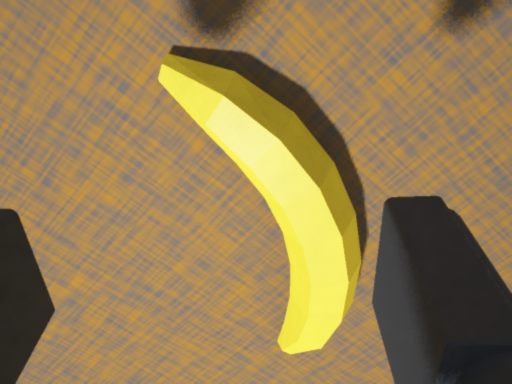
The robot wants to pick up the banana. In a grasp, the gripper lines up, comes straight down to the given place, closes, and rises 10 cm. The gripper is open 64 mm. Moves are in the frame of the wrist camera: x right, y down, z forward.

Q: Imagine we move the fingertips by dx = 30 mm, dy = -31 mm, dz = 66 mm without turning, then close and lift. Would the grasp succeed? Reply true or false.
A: false

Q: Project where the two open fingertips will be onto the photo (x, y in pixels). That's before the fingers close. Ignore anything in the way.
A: (220, 139) and (411, 132)

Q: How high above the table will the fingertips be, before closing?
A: 15 mm
